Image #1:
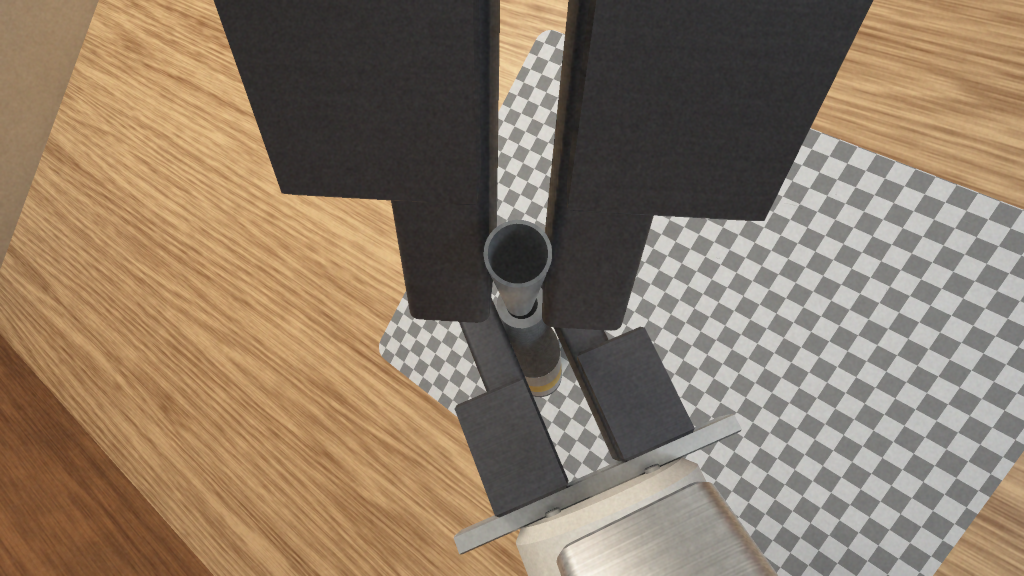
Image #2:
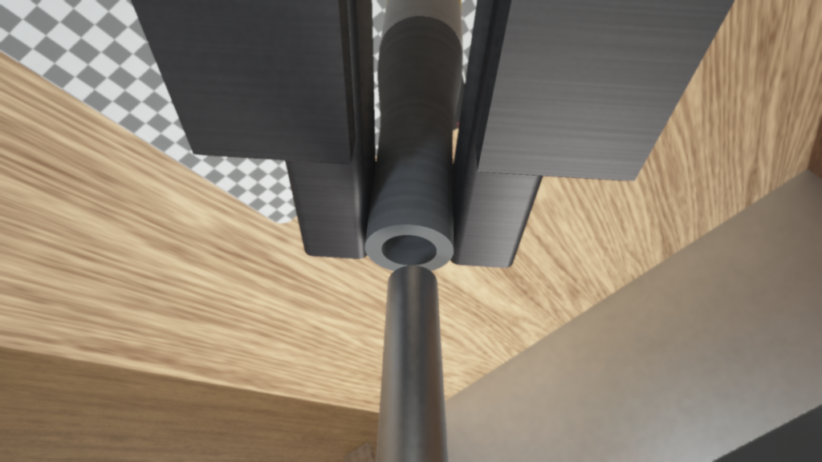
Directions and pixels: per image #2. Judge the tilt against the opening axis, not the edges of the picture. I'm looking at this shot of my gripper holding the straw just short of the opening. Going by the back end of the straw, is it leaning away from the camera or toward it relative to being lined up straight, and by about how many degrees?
Toward the camera, 17°
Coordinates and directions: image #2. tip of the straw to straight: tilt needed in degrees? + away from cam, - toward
-17°
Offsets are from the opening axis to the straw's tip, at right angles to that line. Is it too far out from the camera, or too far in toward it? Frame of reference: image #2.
Too far in toward the camera, 2.1 mm.
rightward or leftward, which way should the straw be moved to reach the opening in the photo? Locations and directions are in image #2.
leftward
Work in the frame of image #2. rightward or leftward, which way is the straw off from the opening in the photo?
rightward
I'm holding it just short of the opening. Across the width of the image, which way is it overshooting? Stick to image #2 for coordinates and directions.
To the right.
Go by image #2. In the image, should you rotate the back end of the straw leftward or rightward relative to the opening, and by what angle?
Leftward, 2°
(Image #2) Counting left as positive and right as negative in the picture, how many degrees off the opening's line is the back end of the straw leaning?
-2°
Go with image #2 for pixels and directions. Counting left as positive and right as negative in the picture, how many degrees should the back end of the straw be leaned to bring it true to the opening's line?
2°
